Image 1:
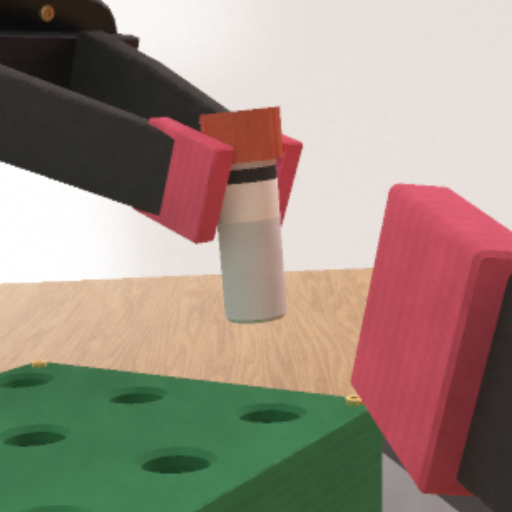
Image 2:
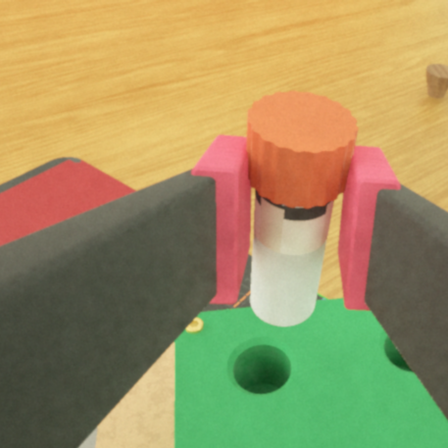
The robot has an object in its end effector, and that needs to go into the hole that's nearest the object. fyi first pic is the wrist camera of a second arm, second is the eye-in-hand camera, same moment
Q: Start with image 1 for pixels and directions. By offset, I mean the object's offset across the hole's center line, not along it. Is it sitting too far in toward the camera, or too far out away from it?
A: Too far in toward the camera
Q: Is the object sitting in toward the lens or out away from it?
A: in
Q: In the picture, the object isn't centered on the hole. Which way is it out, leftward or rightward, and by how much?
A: Leftward, 3 mm
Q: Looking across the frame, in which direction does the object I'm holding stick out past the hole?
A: To the left.
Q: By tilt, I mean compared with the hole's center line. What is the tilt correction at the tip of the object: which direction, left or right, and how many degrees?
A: Left, 2.9°
